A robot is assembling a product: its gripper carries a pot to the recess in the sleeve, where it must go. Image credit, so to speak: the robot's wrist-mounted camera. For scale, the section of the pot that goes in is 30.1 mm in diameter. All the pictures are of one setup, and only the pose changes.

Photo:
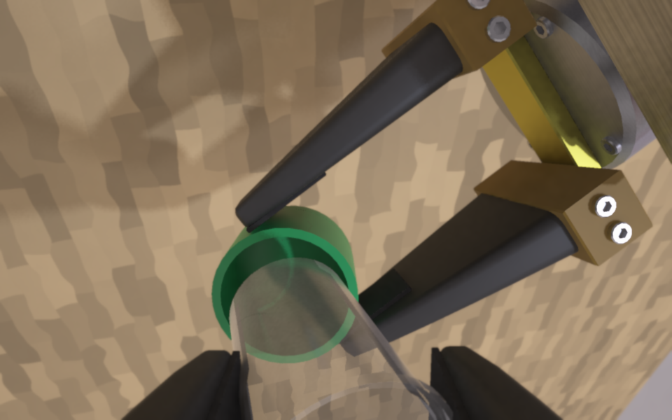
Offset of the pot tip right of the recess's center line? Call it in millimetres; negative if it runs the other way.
2.1
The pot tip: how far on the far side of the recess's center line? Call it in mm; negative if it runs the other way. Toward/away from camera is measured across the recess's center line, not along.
1.1
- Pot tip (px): [290, 312]

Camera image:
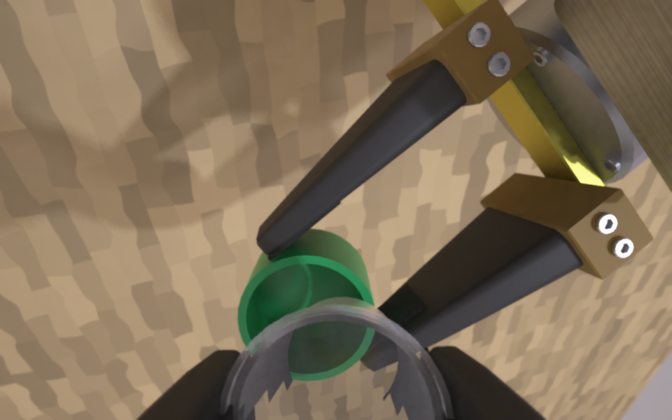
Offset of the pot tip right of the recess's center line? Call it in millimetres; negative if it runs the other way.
9.8
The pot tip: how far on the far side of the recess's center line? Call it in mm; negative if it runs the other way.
4.4
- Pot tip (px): [342, 356]

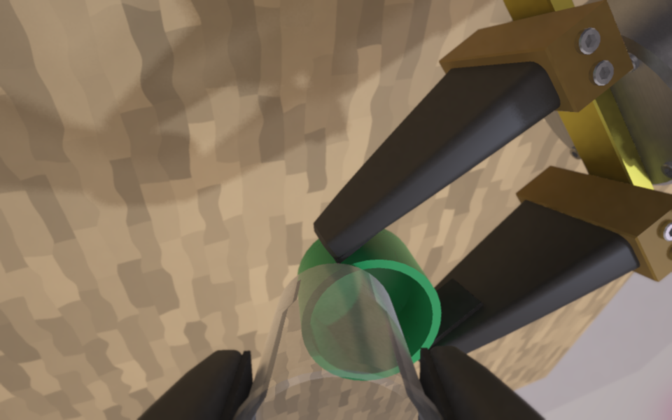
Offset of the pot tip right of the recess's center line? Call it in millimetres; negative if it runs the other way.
-9.1
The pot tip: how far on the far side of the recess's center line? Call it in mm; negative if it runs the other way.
-7.5
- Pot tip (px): [334, 318]

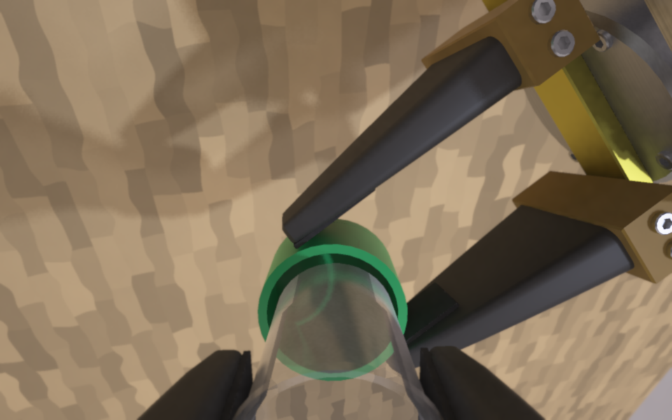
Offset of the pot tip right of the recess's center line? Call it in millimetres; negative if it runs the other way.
0.6
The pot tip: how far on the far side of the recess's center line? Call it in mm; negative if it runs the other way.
0.7
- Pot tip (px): [334, 318]
